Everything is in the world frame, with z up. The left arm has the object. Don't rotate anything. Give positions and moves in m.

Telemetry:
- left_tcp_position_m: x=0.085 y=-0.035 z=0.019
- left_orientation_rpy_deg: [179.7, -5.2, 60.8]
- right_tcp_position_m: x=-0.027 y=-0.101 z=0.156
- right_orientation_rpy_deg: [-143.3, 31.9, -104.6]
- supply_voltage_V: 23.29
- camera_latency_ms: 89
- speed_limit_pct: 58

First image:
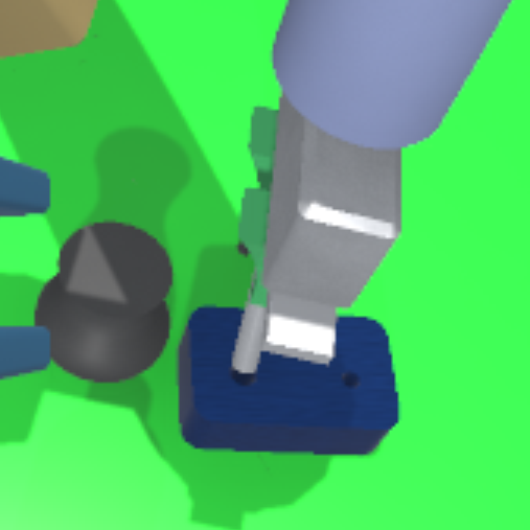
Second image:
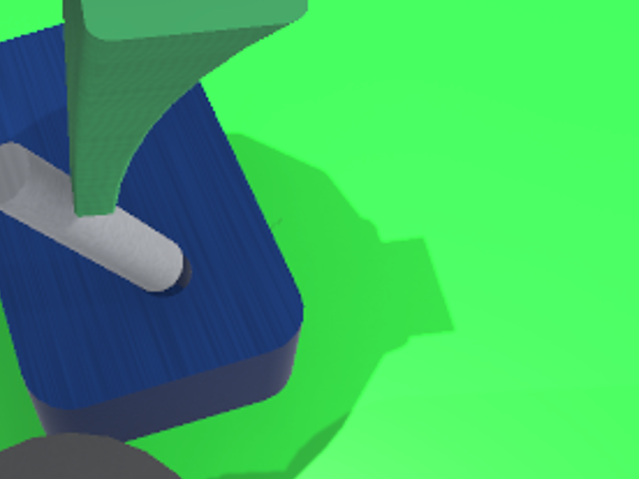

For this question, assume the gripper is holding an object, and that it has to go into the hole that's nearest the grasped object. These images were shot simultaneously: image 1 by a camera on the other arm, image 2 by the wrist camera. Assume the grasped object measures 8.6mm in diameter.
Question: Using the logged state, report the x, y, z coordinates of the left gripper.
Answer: x=0.085 y=-0.035 z=0.019
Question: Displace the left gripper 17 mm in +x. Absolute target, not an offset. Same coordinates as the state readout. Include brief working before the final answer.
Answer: Now at x=0.085 y=-0.035 z=0.019
Move by x=0.017 y=0.000 z=0.000
x: 0.085 + 0.017 = 0.102
y: -0.035 + 0.000 = -0.035
z: 0.019 + 0.000 = 0.019
So: x=0.102 y=-0.035 z=0.019
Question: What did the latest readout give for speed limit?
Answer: 58%
